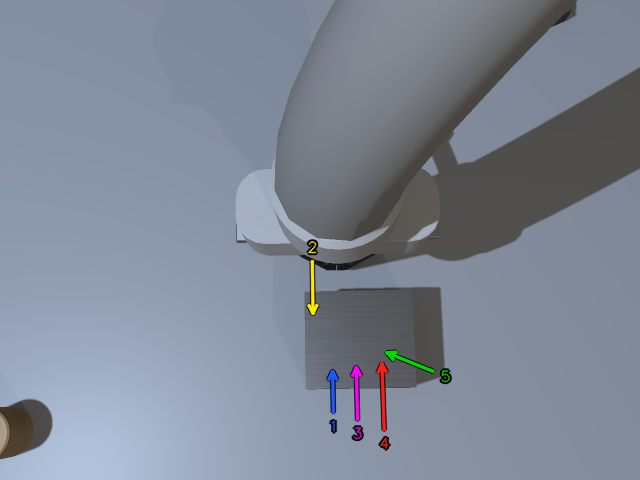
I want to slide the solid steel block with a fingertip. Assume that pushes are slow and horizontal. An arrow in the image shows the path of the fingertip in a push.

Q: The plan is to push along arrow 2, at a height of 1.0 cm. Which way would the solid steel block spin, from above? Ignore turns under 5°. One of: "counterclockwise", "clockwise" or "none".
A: counterclockwise
